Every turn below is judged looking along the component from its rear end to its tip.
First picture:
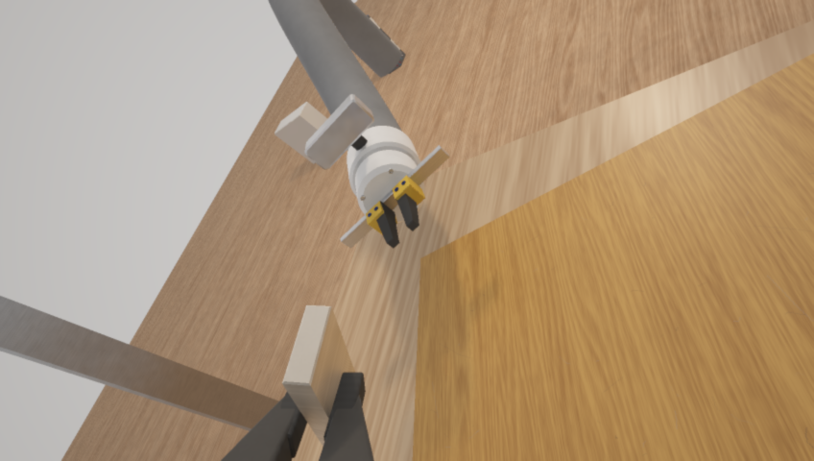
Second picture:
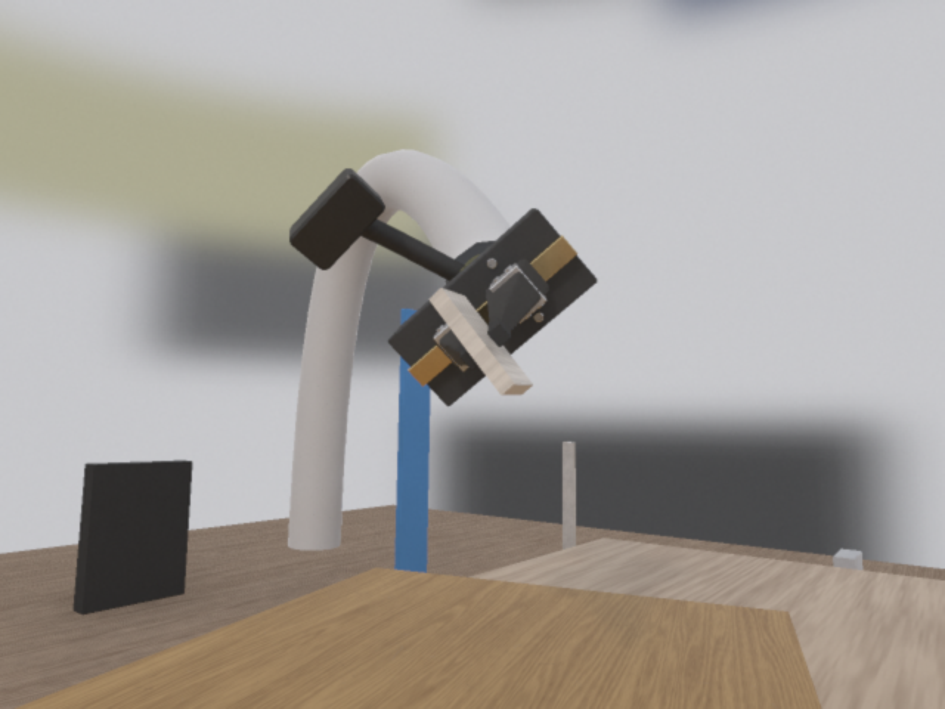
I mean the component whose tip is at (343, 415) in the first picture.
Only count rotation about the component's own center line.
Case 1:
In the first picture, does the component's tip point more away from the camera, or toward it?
away
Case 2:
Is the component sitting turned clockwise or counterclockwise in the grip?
clockwise
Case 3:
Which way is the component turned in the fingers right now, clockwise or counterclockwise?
clockwise
